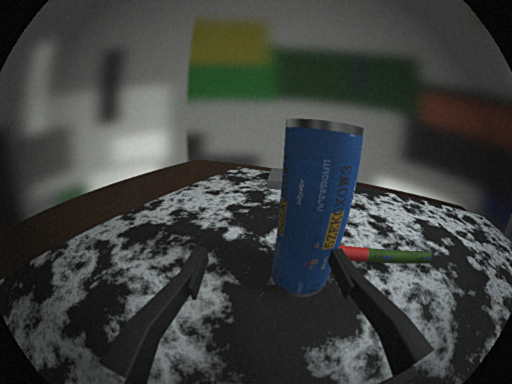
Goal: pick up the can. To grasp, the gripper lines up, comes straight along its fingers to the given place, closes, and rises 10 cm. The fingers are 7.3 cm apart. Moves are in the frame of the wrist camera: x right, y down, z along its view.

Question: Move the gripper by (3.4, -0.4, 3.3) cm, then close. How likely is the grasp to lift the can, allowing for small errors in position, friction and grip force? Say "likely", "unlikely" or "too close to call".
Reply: likely

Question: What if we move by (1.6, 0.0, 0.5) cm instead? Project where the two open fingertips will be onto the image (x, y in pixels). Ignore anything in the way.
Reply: (235, 251) and (347, 250)

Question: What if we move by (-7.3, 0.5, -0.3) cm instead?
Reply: (114, 249) and (206, 267)

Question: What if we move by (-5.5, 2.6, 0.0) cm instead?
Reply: (140, 278) and (239, 295)

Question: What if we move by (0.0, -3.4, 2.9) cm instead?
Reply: (217, 195) and (316, 199)
